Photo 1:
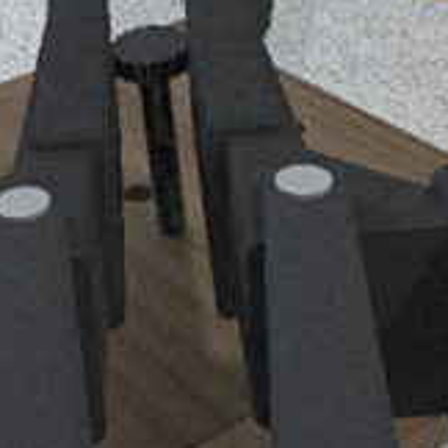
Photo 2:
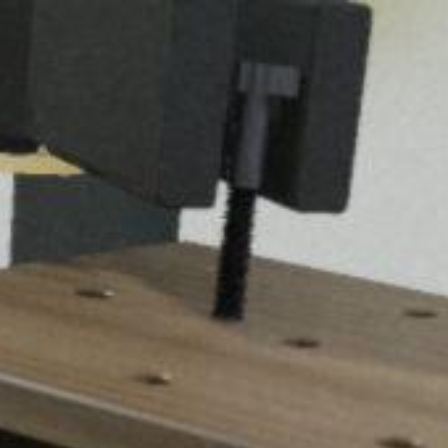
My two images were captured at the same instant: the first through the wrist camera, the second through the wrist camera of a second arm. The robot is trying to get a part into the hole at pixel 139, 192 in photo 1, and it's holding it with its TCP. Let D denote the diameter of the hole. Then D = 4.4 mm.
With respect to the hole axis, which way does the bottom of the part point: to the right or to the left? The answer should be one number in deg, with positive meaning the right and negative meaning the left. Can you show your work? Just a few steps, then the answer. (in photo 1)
Bottom at (172, 228)
20 mm back along its center line: (155, 97)
If it were straight, that would be at (161, 91)
The difference has a component of 6.6 px to the left
At about 8.17 px/mm, that's 6.6 / 8.17 = 0.8 mm
Its top leans asin(0.8 / 20) = 2° that way, so its bottom points to the right
Final answer: 2

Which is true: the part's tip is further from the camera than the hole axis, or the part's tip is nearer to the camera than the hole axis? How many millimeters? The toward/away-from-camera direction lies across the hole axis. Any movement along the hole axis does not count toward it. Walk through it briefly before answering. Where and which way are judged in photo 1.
Photo 1: bottom at (172, 228), hole at (139, 192)
Photo 2: bottom at (227, 318), hole at (298, 342)
Let g be the gap along the axis, d the offset away from photo 1's camera, and s the offset to the right in photo 1
s ≈ 4.0 mm
In photo 1 it looks -5.0 mm out along the axis: 0.85 g + 0.52 d - 0.01 s = -5.0
In photo 2 it looks 1.8 mm out along the axis: 0.98 g - 0.19 d - 0.1 s = 1.8
Solving: g = 0.3 mm, d = -10.0 mm
Final answer: 10.0 mm nearer
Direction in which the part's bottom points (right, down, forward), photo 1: [0.10, 0.86, 0.50]
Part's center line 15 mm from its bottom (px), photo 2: (243, 181)
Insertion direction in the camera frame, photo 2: [-0.09, 0.93, 0.36]
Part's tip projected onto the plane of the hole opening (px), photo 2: (227, 320)
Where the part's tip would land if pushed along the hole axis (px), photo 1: (172, 230)

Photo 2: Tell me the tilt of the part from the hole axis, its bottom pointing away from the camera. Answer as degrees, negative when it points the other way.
-5

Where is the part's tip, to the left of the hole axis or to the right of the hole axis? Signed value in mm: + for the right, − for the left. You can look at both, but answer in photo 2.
-8.0
